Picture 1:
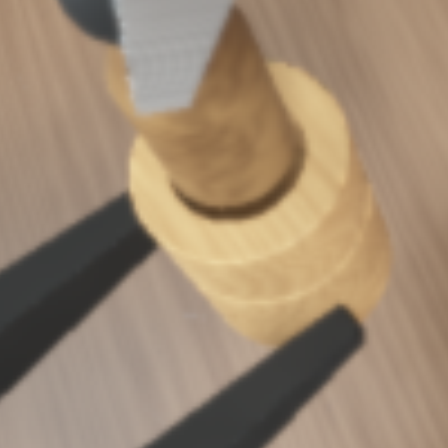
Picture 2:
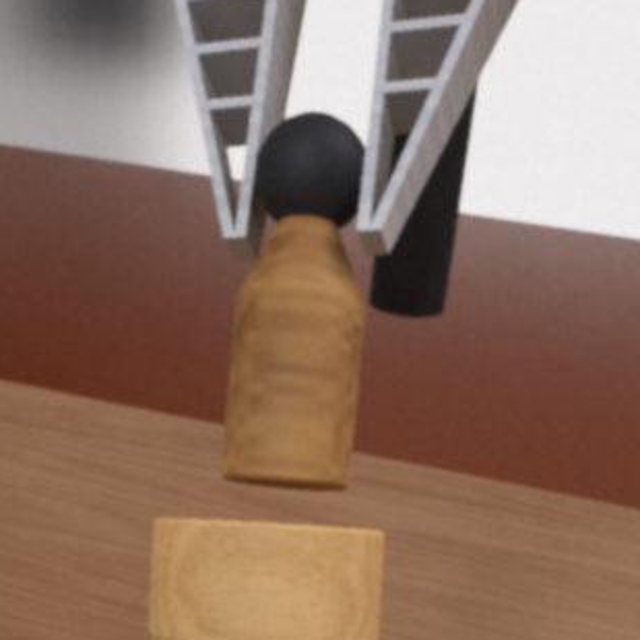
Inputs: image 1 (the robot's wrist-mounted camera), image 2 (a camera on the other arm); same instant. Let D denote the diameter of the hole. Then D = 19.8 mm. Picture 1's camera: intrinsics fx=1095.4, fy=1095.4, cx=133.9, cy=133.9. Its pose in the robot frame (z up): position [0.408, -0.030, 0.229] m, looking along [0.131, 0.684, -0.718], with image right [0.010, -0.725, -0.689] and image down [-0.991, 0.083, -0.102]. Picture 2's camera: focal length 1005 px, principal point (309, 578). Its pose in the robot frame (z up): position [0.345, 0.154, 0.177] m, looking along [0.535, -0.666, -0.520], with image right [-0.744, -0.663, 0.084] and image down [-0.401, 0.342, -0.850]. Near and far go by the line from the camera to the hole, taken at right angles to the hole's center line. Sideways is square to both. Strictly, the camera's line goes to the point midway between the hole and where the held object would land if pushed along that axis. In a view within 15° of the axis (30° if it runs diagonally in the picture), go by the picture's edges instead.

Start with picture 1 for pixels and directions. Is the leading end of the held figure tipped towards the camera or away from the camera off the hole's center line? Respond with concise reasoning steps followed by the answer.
If it were straight, the held figure would be seen about 31° from end-on
It's seen about 29° from end-on
Its rear end leans 31 - 29 = 2° towards the camera, so its leading end points away from the camera
Answer: away
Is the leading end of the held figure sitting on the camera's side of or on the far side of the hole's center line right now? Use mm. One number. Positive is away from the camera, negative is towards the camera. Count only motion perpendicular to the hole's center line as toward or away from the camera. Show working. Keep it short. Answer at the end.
Picture 1: leading end at (229, 147), hole at (235, 156)
Picture 2: leading end at (284, 484), hole at (269, 525)
Let g be the gap along the axis, d the offset away from picture 1's camera, and s the offset to the right in picture 1
s ≈ -0.1 mm
In picture 1 it looks 1.4 mm out along the axis: 0.51 g + 0.86 d = 1.4
In picture 2 it looks 5.6 mm out along the axis: 1.0 g - 0.02 s = 5.6
Solving: g = 5.6 mm, d = -1.7 mm
Answer: -1.7
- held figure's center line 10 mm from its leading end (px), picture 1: (210, 113)
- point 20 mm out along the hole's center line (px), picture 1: (192, 84)
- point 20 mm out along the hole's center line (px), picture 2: (277, 378)
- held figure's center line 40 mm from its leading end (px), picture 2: (311, 190)
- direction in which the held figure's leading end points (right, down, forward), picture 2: [-0.09, 1.00, 0.02]
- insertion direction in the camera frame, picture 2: [-0.06, 1.00, 0.03]
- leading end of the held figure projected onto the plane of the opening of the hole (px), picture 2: (282, 526)
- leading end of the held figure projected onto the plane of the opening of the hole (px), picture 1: (240, 165)
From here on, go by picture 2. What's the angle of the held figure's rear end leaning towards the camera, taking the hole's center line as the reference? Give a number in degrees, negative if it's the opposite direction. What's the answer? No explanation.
-1
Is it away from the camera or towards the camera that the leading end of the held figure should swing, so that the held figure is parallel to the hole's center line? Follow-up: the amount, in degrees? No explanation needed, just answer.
away, 1°
